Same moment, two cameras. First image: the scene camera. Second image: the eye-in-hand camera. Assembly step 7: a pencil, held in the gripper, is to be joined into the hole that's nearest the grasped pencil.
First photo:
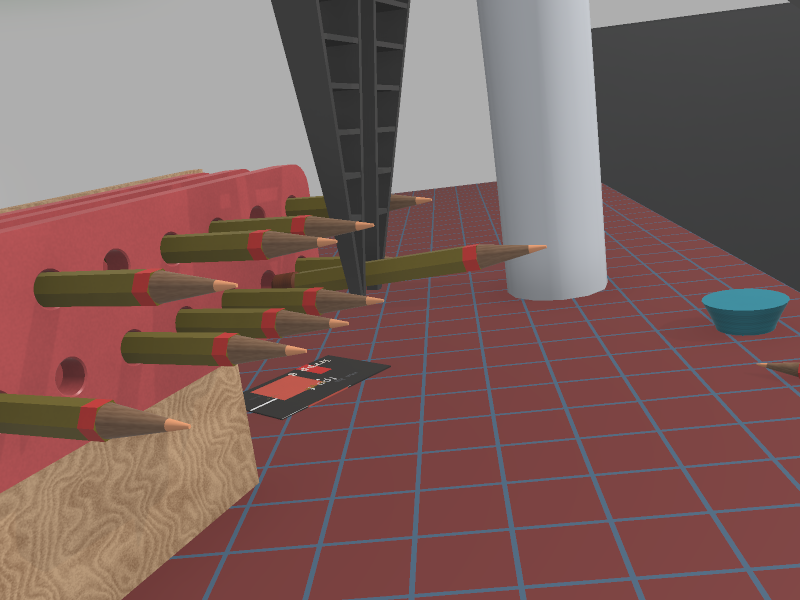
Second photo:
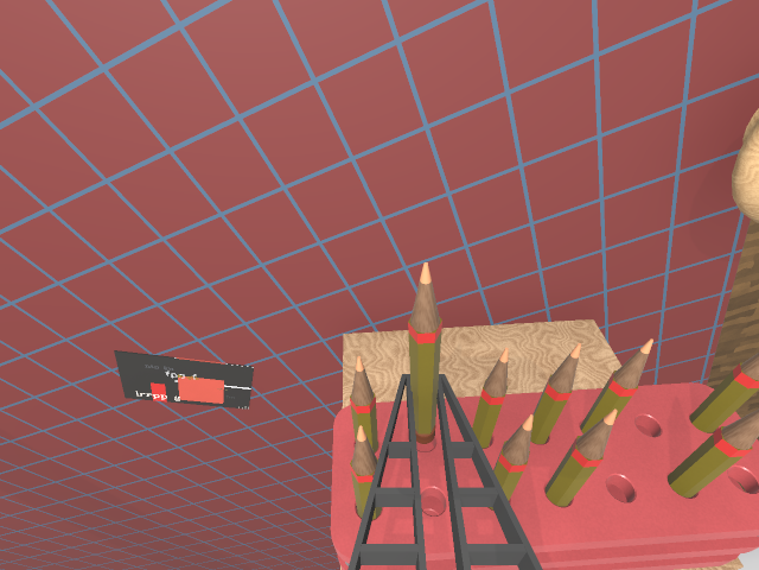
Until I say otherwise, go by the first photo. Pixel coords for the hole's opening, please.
(269, 284)

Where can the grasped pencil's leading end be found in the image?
(276, 287)

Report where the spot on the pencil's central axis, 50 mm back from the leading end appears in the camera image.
(412, 266)

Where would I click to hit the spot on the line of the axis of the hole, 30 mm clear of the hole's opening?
(346, 282)

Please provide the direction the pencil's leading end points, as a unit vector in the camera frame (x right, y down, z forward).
[-0.91, 0.12, 0.39]

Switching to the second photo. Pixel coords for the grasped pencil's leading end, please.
(423, 433)

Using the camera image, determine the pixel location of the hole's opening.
(424, 440)

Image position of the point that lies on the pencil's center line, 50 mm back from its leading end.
(424, 367)

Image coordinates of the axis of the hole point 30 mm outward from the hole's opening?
(428, 397)

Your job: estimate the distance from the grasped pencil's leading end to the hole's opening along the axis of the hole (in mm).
2.8 mm

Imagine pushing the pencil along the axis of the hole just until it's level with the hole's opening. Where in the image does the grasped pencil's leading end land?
(423, 437)

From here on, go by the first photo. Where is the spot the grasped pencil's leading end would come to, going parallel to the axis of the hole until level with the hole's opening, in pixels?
(269, 287)

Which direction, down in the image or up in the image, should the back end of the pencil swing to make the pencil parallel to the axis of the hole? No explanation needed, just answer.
Down

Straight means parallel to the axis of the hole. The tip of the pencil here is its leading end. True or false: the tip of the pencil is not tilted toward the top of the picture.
True

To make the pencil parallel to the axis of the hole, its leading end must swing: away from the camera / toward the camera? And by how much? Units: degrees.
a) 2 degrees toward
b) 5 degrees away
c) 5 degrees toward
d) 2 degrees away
d

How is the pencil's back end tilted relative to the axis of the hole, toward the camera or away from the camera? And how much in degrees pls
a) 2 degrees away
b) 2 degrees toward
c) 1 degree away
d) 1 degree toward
a
